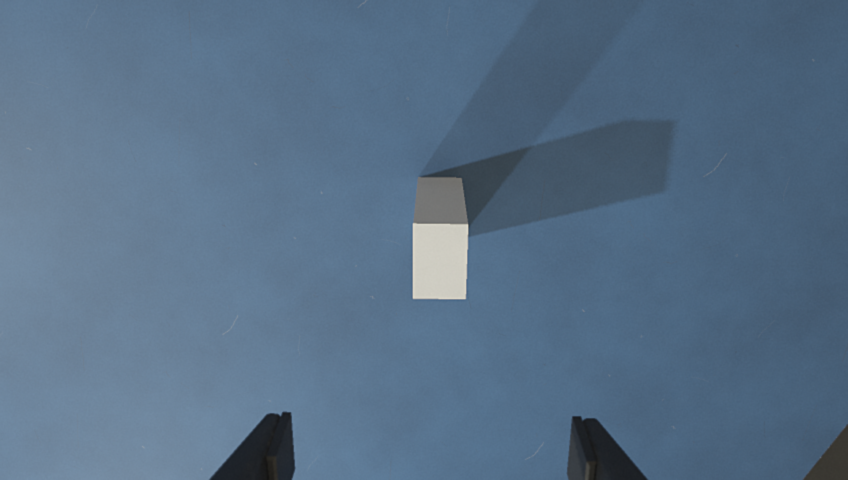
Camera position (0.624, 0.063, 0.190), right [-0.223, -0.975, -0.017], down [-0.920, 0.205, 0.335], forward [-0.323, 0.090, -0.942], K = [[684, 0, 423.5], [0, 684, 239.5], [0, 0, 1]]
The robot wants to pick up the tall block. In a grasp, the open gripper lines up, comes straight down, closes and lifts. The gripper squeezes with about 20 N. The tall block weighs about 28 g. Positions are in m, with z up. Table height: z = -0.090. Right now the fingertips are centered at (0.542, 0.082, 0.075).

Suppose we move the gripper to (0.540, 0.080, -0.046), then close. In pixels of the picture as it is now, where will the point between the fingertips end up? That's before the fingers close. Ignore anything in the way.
(440, 242)

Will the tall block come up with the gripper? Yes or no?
Yes

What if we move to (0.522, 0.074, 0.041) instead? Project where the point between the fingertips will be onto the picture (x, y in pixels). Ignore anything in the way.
(481, 421)

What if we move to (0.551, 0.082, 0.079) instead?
(422, 416)

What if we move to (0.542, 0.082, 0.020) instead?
(431, 320)
